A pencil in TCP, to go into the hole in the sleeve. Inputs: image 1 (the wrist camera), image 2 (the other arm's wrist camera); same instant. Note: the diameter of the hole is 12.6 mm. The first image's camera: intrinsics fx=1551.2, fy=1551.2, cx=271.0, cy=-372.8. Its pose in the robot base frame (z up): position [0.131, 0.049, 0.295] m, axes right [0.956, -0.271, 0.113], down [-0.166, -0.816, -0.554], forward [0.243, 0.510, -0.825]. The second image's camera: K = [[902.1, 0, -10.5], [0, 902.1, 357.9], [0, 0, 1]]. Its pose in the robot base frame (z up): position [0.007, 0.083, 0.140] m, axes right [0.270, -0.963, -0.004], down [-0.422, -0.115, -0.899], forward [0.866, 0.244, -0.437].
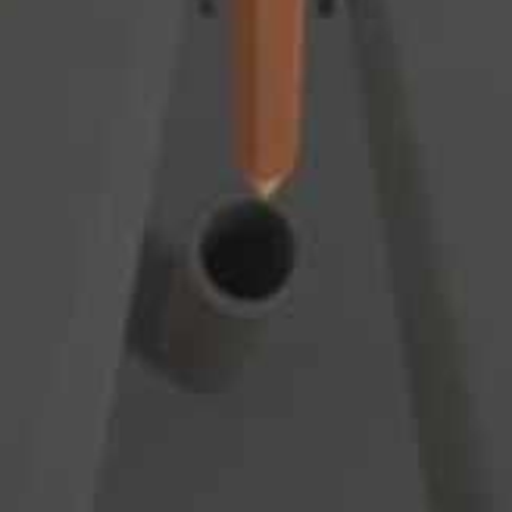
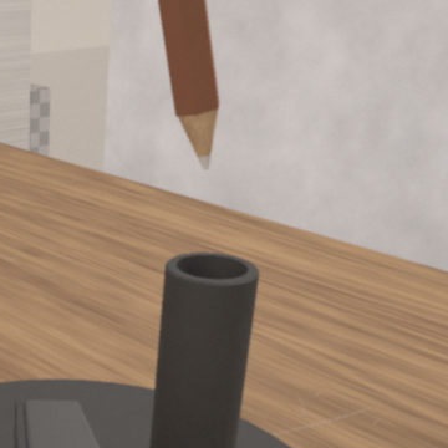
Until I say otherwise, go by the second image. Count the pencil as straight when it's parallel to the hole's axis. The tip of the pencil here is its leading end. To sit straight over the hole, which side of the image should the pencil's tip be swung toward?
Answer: Left
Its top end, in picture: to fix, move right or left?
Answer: right
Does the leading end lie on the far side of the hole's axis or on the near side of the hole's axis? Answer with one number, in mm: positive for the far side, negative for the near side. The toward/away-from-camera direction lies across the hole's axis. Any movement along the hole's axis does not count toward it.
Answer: 1.1
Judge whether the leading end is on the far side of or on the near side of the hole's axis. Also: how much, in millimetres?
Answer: 1.1 mm to the far side
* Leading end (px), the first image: (264, 193)
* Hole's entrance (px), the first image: (248, 250)
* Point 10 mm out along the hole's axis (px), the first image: (256, 232)
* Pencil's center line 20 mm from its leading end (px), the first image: (265, 111)
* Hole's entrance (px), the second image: (211, 266)
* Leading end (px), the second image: (206, 169)
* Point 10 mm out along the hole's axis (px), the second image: (217, 212)
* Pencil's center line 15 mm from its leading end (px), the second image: (193, 80)
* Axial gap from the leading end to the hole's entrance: 17.0 mm
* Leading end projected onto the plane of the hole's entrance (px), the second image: (196, 263)
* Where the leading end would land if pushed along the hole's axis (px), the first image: (250, 226)
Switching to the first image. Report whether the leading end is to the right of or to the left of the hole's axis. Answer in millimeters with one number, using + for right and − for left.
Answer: 0.2
